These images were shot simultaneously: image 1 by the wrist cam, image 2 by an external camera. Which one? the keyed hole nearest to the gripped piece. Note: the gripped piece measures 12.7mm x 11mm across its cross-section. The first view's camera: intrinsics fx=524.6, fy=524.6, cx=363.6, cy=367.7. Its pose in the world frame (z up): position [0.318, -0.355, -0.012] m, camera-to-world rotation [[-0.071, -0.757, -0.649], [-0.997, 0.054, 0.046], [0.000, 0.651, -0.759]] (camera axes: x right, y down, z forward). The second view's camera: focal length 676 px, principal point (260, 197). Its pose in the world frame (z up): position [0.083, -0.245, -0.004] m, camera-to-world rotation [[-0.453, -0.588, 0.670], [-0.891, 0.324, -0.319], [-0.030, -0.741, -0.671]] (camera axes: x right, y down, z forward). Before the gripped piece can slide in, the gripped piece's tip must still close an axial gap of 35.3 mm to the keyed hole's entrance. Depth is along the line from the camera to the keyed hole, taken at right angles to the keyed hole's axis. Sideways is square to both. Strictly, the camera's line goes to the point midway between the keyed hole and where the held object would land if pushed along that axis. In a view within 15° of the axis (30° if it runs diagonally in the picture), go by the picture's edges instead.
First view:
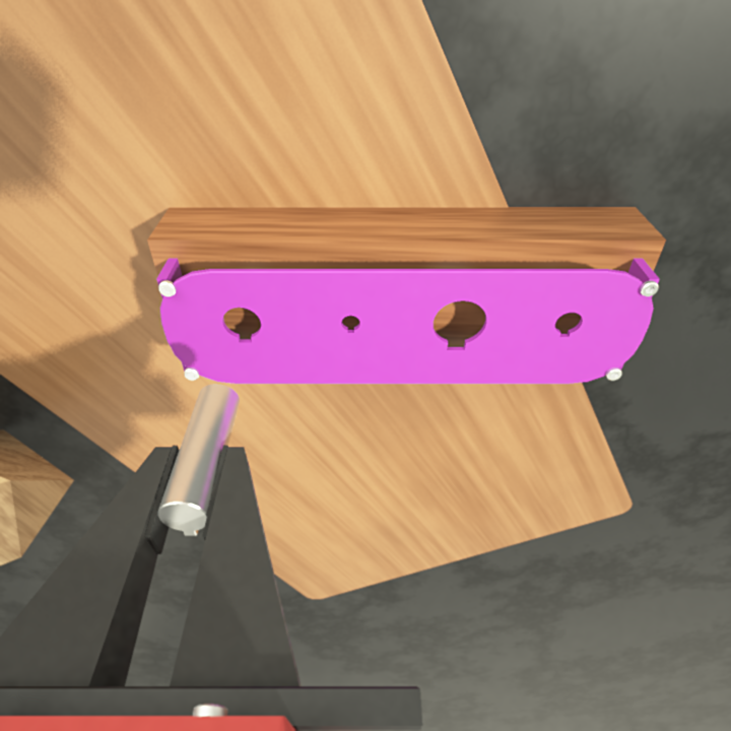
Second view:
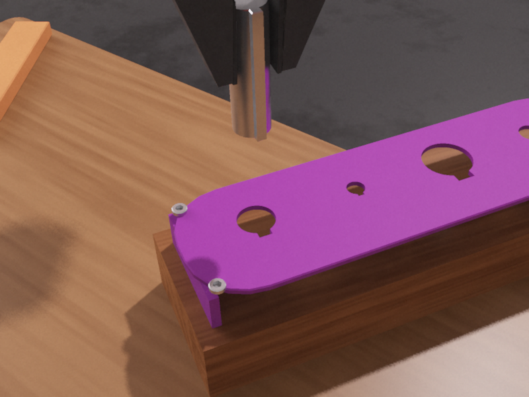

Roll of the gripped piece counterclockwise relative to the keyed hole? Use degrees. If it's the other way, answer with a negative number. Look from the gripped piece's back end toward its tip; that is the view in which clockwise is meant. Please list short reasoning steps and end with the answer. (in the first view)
Across its tip, its midline runs from (199, 398) to (239, 398)
Matched to the keyed hole, that would run from (199, 398) to (239, 398)
So it's rolled about 0°
Answer: 0
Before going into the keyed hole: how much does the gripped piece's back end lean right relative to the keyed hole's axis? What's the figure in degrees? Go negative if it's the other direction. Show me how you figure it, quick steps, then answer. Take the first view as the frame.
Tip at (219, 398)
30 mm back along its center line: (192, 488)
If it were straight, that would be at (192, 488)
The difference has a component of 0.1 px left
At about 4.5 px/mm, that's 0.1 / 4.5 = 0.0 mm
Its back end leans asin(0.0 / 30) = 0° that way
Answer: 0
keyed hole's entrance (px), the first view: (241, 323)
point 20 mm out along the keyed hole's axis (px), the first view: (229, 362)
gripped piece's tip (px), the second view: (251, 126)
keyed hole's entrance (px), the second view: (256, 219)
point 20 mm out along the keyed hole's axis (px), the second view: (253, 169)
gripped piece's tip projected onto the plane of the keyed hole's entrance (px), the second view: (256, 218)
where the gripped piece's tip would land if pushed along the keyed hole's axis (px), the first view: (242, 322)
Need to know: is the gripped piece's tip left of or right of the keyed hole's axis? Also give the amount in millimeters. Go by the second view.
0.0 mm
